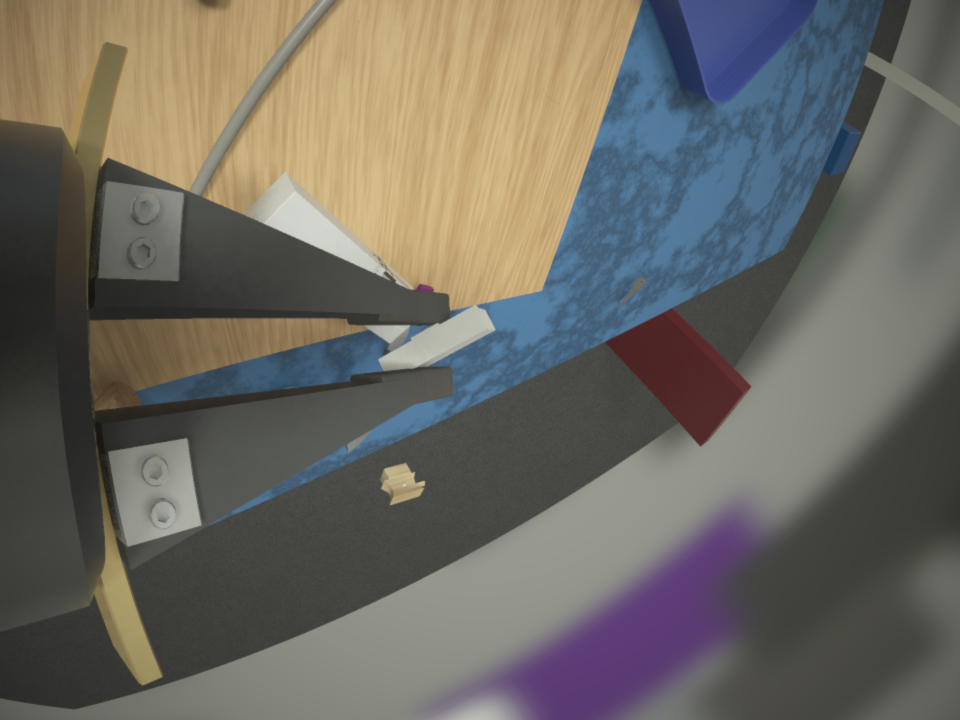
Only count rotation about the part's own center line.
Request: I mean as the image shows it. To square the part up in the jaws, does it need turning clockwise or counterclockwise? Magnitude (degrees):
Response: clockwise, 25 deg
